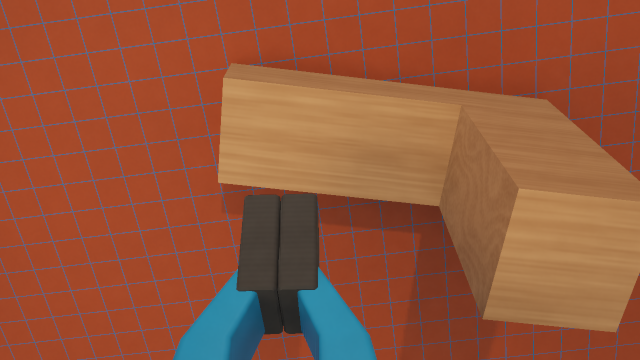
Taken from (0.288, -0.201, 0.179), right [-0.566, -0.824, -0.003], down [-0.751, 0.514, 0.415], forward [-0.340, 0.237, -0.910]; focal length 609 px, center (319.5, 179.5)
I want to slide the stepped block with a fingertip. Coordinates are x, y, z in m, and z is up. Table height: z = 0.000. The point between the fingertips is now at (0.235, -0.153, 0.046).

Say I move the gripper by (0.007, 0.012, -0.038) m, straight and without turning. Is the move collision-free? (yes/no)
no

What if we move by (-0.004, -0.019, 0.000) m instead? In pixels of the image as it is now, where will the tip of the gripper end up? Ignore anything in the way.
(356, 192)

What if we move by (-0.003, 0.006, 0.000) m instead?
(271, 240)

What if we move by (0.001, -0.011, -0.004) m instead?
(318, 186)
